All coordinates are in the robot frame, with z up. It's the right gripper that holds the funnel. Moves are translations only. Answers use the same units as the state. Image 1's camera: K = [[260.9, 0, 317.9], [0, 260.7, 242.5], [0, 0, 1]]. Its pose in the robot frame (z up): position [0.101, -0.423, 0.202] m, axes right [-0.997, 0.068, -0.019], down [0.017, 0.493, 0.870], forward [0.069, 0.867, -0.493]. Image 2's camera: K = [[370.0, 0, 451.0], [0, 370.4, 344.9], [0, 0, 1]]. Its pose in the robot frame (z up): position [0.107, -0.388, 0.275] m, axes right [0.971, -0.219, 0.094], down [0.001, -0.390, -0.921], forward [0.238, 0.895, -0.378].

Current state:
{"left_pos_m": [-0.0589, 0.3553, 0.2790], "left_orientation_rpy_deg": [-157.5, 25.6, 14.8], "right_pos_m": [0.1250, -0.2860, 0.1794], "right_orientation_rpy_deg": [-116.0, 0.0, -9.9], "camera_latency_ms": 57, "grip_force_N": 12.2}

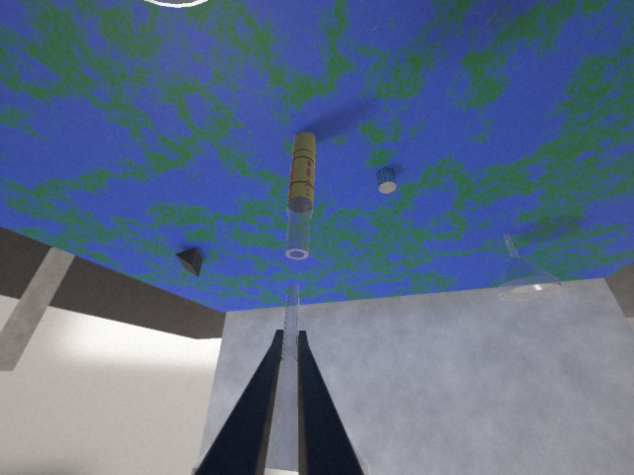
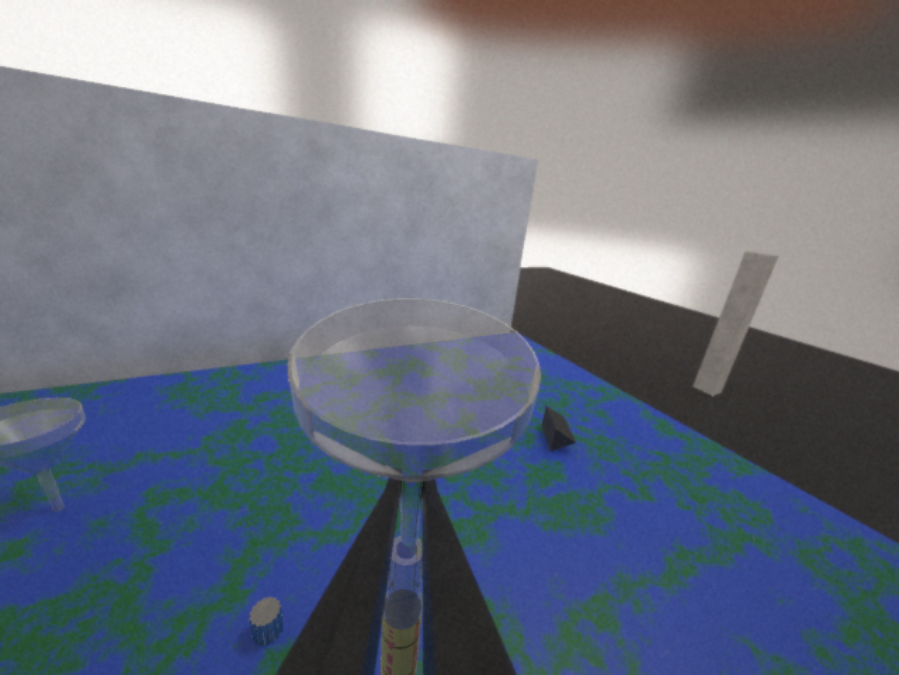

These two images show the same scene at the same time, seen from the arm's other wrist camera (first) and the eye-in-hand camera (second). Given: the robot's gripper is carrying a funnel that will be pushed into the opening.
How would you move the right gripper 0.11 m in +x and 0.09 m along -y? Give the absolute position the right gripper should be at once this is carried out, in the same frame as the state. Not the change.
[0.2350, -0.3760, 0.1794]
